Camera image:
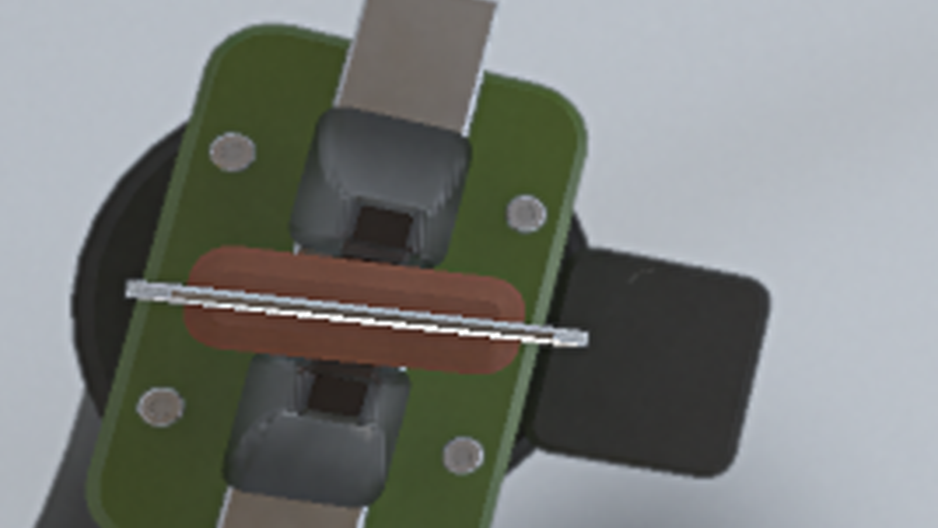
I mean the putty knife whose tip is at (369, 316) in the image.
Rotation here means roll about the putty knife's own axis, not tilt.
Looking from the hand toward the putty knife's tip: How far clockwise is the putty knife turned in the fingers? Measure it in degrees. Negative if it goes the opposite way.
4.7

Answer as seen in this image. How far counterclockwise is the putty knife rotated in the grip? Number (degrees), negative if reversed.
4.7

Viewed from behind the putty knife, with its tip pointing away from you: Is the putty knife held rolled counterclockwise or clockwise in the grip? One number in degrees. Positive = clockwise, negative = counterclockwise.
4.7

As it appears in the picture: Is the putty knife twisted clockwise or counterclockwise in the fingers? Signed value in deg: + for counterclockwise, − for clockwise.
4.7
